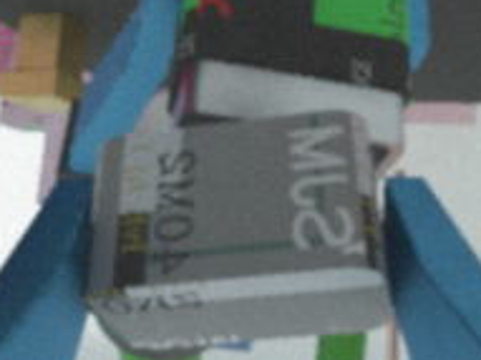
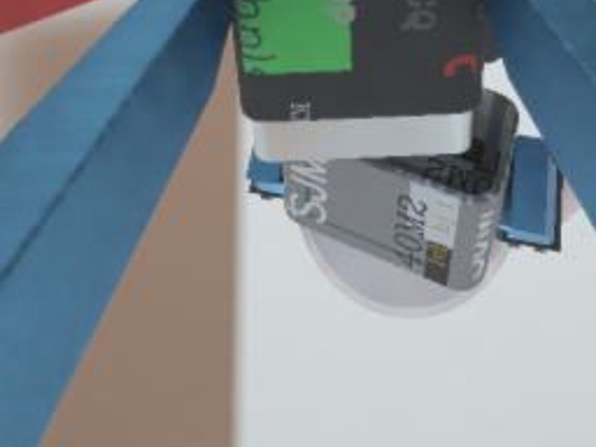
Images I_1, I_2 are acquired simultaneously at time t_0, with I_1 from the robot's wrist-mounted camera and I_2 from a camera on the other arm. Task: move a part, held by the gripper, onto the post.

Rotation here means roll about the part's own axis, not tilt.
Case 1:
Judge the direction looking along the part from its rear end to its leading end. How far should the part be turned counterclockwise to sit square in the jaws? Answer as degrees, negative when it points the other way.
-12
